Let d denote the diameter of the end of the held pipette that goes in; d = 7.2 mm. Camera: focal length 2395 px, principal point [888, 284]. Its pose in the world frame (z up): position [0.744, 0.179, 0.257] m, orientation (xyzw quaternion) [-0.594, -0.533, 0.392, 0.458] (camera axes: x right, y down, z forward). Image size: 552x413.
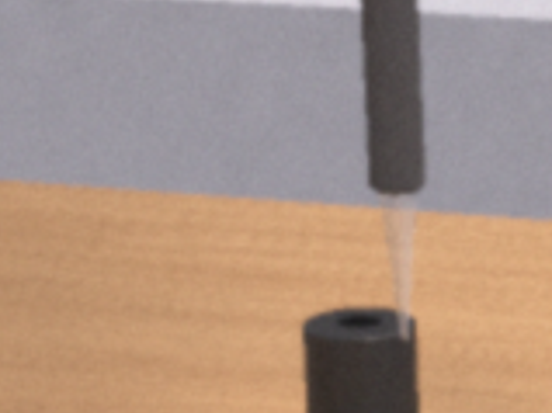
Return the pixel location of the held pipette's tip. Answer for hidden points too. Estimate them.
[403, 337]
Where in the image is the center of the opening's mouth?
[359, 321]
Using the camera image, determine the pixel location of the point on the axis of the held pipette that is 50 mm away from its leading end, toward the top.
[393, 85]
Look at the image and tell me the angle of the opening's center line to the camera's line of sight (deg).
73 degrees
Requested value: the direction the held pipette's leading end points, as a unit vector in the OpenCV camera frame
[-0.02, 0.96, 0.28]
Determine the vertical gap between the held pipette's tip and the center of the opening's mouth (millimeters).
0 mm
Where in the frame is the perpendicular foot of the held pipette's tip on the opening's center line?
[359, 321]
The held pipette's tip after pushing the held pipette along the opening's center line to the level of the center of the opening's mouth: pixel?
[403, 338]
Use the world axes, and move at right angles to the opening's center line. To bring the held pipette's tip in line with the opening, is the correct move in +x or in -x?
-x
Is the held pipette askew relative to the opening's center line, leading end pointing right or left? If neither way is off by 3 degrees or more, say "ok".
ok
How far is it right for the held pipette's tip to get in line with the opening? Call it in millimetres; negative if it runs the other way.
-8
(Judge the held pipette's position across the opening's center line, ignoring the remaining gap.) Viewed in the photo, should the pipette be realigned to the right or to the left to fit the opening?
Left
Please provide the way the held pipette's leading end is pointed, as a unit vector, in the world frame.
[0.00, 0.01, -1.00]
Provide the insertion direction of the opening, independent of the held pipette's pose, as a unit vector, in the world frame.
[0.00, 0.00, -1.00]
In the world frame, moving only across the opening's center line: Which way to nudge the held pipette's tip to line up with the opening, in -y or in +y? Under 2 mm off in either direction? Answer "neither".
-y
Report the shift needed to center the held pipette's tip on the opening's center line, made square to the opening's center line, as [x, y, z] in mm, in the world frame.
[-11.4, -9.4, 0.0]
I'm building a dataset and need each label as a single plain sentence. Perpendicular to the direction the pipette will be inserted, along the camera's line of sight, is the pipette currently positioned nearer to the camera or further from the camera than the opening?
It is positioned nearer to the camera.
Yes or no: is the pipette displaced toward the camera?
Yes
